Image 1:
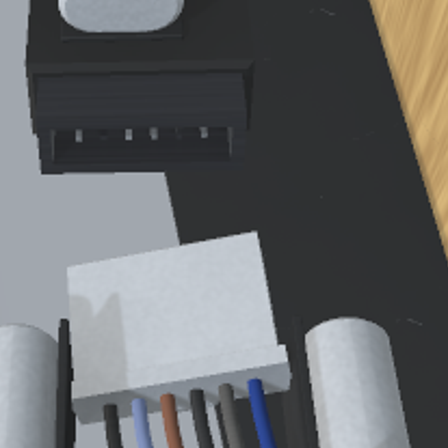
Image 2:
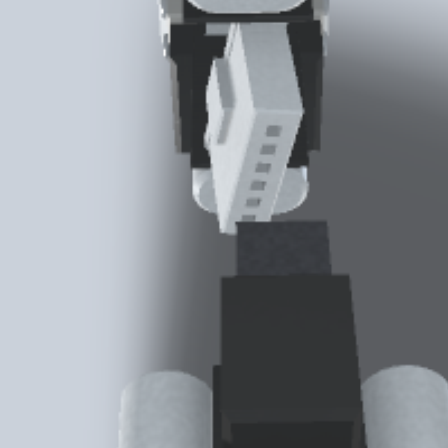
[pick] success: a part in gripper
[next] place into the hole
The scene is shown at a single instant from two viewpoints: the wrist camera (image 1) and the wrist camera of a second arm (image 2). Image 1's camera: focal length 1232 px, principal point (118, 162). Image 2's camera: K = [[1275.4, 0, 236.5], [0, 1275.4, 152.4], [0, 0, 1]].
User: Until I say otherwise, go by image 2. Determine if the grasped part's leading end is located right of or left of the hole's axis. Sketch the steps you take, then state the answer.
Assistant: Leading end at (260, 176), hole at (280, 301)
Gap along the axis ≈ 16.4 mm
Pushed straight in, it lands at (264, 287)
Its miss has a component of 15.2 px left
Scale that way ≈ 9.56 px/mm
Offset = 15.2 / 9.56 = 1.6 mm
Answer: Left
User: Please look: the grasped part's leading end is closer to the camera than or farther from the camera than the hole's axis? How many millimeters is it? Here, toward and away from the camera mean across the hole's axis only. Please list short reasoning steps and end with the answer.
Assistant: Image 2: leading end at (260, 176), hole at (280, 301)
Image 1: leading end at (165, 260), hole at (141, 146)
Let g be the gap along the axis, d the offset away from image 2's camera, and s the offset to the right in image 2
s ≈ -1.6 mm
In image 2 it looks 14.1 mm out along the axis: 0.77 g - 0.64 d = 14.1
In image 1 it looks 2.3 mm across the axis (right is positive): -1.0 d + 0.04 s = 2.3
Solving: g = 16.3 mm, d = -2.4 mm
Answer: Closer, 2.4 mm
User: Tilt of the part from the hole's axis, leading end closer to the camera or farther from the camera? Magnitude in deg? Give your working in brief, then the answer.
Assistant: Leading end at (260, 176)
10 mm back along its center line: (249, 114)
If it were straight, that would be at (258, 117)
The difference has a component of 4.6 px closer to the camera
At about 6.26 px/mm, that's 4.6 / 6.26 = 0.7 mm
Its back end leans asin(0.7 / 10) = 4° that way, so its leading end points farther from the camera
Answer: Farther, 4 degrees
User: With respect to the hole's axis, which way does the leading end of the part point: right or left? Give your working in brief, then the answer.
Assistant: Leading end at (260, 176)
10 mm back along its center line: (249, 114)
If it were straight, that would be at (258, 117)
The difference has a component of 8.3 px left
At about 8.42 px/mm, that's 8.3 / 8.42 = 1.0 mm
Its back end leans asin(1.0 / 10) = 6° that way, so its leading end points right
Answer: Right
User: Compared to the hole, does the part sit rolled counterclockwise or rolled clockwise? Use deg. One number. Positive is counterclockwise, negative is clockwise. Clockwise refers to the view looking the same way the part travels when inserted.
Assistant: 11
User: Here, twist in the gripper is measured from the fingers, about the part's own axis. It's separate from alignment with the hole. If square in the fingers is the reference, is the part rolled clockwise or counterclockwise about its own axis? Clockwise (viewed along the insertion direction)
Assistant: Counterclockwise
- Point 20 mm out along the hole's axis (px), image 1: (145, 277)
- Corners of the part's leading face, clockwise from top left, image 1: (66, 264), (256, 229), (262, 256), (78, 290)
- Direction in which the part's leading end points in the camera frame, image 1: [-0.08, -0.78, 0.62]
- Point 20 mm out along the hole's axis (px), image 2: (273, 168)
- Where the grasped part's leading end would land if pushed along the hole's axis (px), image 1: (160, 155)
